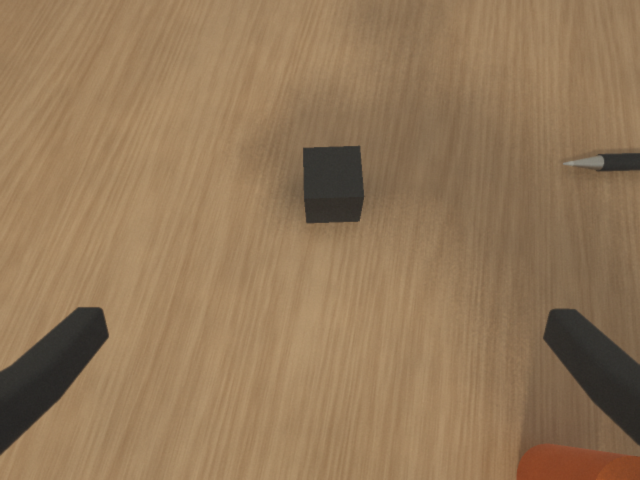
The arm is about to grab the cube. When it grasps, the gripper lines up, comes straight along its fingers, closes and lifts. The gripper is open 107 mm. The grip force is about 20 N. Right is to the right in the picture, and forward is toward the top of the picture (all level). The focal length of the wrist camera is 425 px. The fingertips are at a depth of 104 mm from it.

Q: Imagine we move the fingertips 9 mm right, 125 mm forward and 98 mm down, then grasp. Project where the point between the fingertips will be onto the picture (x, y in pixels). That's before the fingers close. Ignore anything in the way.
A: (339, 135)

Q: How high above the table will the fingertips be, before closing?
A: 30 mm

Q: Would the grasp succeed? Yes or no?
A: No
